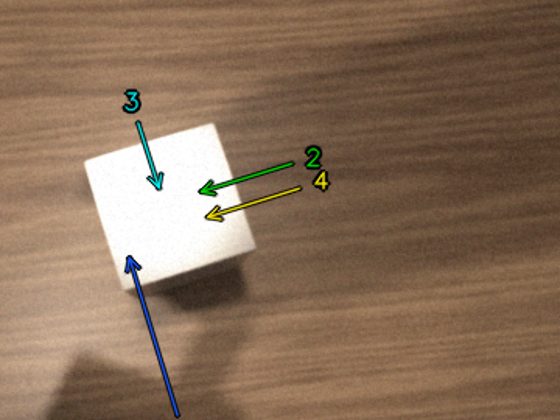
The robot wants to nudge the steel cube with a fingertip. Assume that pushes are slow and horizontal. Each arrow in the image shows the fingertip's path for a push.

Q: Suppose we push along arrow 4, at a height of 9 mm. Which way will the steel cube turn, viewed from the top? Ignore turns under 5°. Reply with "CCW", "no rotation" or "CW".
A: no rotation
